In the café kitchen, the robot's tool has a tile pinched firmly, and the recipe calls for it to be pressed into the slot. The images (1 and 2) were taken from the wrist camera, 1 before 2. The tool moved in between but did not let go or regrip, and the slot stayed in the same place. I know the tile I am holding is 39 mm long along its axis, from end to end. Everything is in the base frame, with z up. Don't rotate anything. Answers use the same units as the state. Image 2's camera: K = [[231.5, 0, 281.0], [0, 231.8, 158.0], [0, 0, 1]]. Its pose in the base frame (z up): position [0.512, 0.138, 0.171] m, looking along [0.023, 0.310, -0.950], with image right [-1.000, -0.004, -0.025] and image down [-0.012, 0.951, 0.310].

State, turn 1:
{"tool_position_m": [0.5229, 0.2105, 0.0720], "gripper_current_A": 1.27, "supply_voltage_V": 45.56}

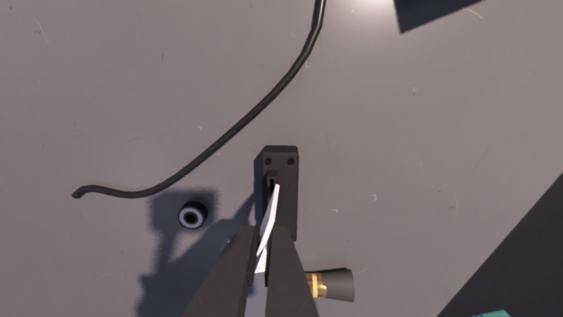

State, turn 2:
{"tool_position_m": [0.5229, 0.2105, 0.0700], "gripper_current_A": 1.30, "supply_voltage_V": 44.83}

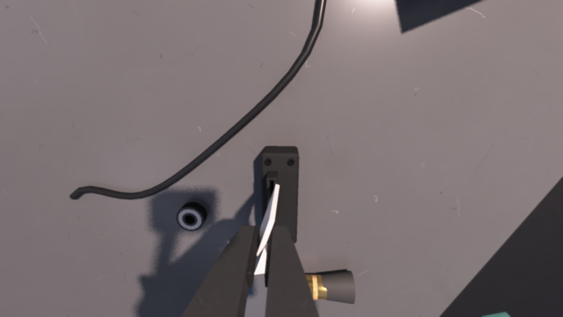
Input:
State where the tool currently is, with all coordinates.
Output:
[0.5229, 0.2105, 0.0700]

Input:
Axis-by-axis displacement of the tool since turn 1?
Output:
[0.0000, 0.0000, -0.0020]
